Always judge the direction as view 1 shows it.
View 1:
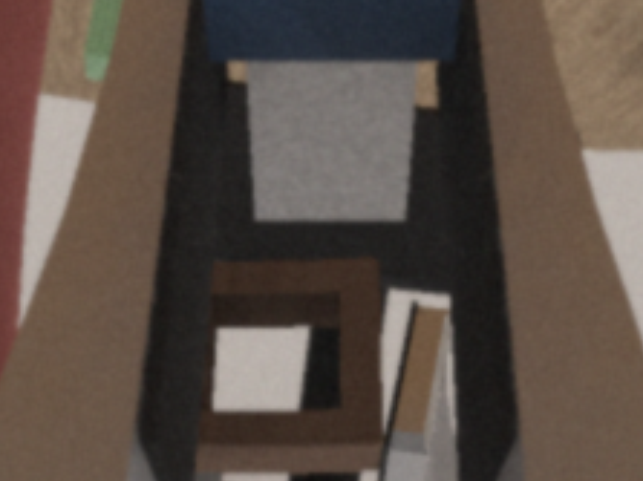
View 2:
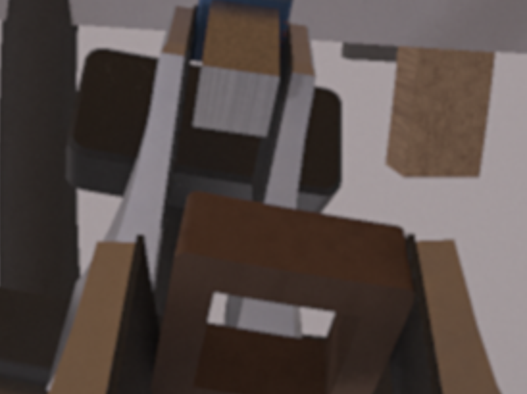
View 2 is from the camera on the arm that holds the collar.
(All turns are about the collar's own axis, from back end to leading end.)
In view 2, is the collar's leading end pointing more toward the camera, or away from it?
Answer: away
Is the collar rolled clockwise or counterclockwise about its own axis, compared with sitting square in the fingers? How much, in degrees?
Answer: 11.7° counterclockwise
